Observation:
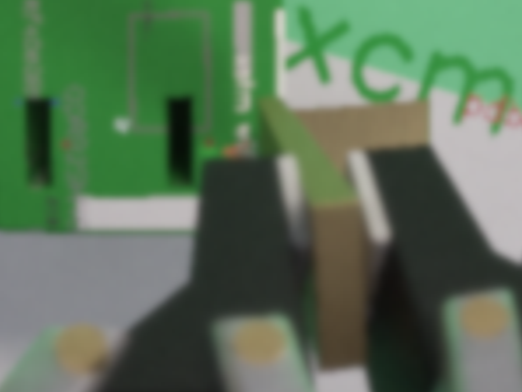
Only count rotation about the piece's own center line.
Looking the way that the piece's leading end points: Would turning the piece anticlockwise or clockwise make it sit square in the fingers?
clockwise
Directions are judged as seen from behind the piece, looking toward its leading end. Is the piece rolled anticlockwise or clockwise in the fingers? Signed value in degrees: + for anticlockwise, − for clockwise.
4
